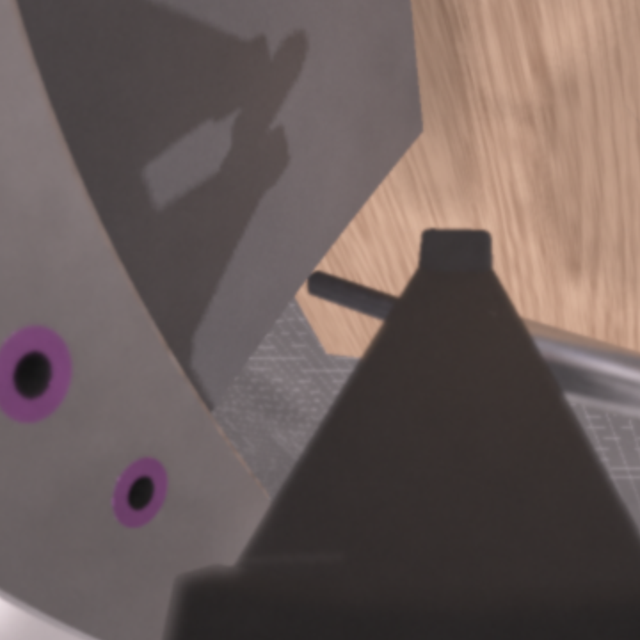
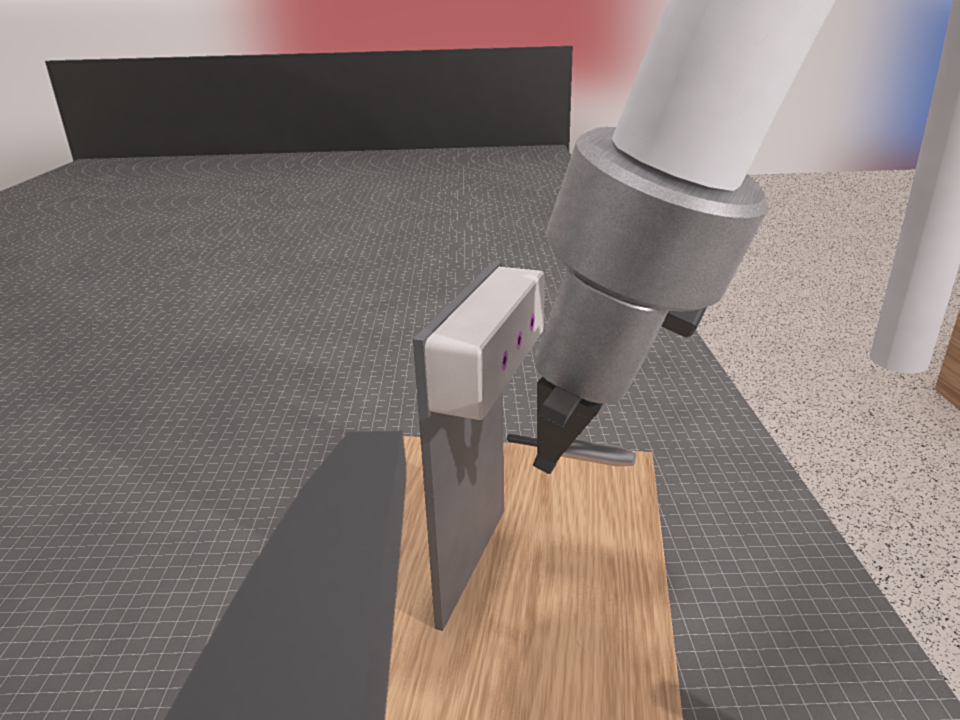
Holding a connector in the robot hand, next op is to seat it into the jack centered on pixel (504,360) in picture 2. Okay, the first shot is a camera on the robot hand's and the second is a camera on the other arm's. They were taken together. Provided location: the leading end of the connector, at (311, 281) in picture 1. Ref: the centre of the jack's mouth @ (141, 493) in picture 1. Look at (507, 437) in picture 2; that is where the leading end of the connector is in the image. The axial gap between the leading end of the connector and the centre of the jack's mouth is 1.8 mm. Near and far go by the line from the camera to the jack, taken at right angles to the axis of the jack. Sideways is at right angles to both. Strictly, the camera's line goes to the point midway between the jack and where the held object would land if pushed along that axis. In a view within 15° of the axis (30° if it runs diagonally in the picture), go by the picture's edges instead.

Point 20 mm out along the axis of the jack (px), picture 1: (282, 567)
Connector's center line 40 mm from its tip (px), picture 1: (574, 367)
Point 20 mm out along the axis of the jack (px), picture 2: (548, 366)
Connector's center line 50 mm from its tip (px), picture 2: (613, 455)
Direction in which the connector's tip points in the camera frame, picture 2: [-0.90, -0.11, 0.42]
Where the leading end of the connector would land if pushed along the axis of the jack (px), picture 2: (504, 437)
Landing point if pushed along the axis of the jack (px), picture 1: (301, 279)

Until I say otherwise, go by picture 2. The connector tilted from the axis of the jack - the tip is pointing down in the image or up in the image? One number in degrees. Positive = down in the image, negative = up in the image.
1

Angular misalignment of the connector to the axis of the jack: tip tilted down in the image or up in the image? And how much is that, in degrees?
Down, 1°

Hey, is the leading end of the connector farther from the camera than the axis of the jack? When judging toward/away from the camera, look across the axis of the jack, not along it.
Yes

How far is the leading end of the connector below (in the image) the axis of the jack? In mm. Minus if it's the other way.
34.3

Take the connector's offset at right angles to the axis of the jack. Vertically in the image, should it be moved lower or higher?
Higher

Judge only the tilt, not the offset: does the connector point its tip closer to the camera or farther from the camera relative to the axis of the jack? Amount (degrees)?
Farther, 6°
